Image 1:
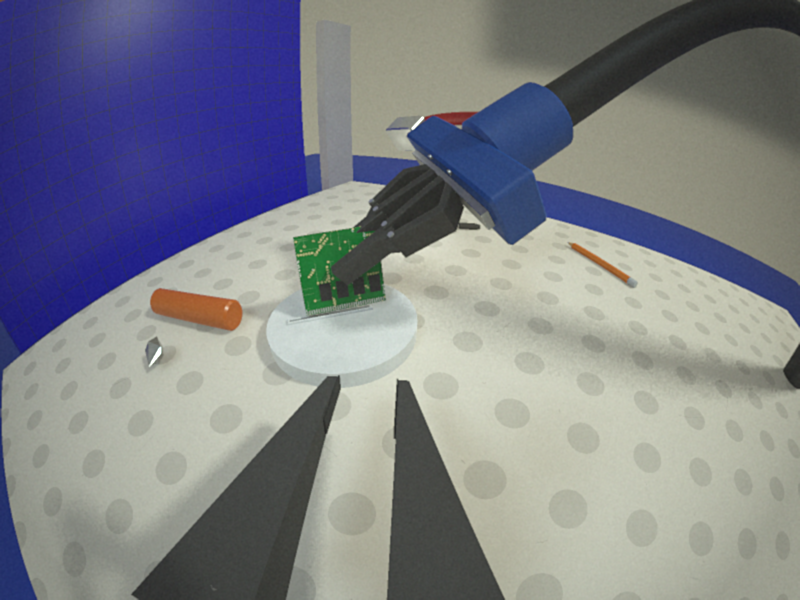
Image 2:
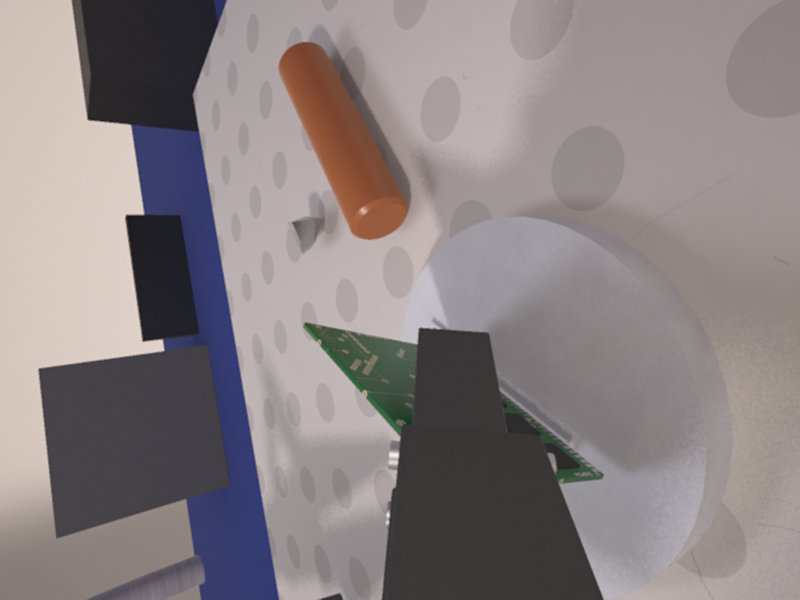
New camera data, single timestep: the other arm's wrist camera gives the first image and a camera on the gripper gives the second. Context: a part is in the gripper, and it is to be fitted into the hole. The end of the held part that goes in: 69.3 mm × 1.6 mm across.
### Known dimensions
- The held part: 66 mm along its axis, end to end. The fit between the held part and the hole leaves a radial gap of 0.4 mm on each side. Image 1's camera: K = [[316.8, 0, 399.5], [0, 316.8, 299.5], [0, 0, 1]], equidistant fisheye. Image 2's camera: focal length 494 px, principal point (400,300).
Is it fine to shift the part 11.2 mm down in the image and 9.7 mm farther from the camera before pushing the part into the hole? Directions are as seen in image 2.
Not yet. That move goes the wrong way. Swing the part's back end 12.8 deg down in the image and 12.9 deg farther from the camera, pivoting on its leading end. Shift the part 11.2 mm up in the image and 9.7 mm farther from the camera. Then slide it straight in.
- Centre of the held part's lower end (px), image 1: (346,307)
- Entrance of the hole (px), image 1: (329,313)
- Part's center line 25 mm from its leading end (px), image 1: (342,279)
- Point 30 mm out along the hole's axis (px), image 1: (325,282)
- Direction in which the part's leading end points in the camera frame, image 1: [0.10, 0.95, 0.30]
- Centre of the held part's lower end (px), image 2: (514,405)
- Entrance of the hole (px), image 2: (491,377)
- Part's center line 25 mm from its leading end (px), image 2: (467,400)
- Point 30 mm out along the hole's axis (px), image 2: (425,394)
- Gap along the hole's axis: 2.9 mm
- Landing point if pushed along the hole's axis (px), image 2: (520,403)
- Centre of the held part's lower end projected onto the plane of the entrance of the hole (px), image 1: (347,310)
